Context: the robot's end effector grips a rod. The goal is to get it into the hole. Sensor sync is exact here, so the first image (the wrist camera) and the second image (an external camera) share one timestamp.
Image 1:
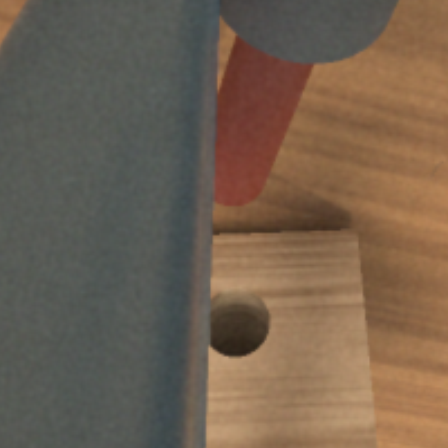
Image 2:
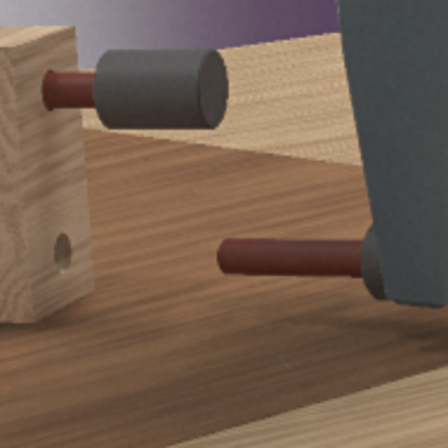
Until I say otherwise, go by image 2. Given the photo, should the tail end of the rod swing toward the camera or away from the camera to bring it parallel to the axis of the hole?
Away

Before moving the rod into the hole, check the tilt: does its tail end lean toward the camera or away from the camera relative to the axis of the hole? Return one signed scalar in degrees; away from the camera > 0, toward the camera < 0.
-11

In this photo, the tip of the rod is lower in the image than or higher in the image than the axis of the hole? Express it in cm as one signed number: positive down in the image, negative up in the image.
0.0
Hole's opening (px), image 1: x=235, y=321
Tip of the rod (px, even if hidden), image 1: x=230, y=173
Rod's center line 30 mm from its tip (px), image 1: x=279, y=36
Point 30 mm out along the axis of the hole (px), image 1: x=232, y=218
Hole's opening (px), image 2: x=63, y=252
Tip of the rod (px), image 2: x=225, y=256
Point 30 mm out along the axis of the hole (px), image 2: x=181, y=255
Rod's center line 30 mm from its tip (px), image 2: x=340, y=258
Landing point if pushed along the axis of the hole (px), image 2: x=63, y=252
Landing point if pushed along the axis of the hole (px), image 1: x=235, y=321

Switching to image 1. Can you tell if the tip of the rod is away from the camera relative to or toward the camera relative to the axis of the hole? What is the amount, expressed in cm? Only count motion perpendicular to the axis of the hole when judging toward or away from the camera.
0.0 cm
